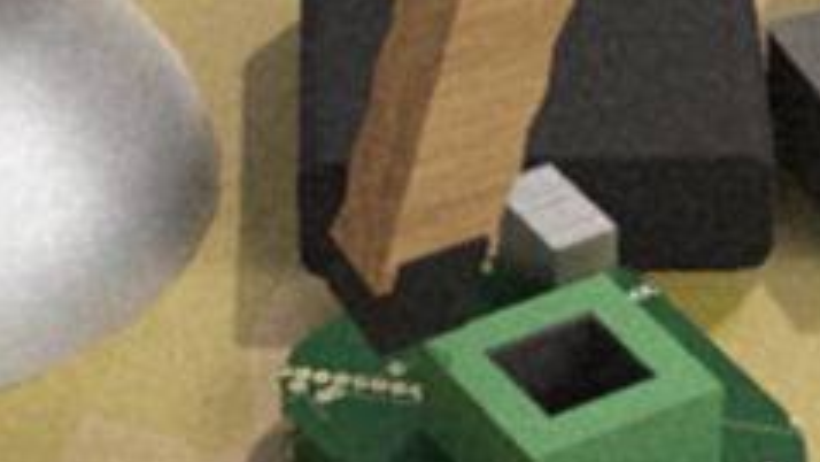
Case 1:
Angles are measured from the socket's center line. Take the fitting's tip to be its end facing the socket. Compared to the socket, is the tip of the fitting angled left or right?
Left.
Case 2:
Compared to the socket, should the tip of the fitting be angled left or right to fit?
Right.
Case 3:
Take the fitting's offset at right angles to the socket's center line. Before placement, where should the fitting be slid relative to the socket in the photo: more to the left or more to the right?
It should be slid more to the right.
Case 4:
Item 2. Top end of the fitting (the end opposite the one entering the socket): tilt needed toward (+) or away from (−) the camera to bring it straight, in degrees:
-10.5°
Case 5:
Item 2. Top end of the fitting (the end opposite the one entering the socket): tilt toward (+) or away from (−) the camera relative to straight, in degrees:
10.5°
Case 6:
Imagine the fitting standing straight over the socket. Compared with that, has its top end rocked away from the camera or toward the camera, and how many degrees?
Toward the camera, 10.5 degrees.
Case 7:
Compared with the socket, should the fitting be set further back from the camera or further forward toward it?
Further forward
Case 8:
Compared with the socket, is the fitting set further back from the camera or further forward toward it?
Further back
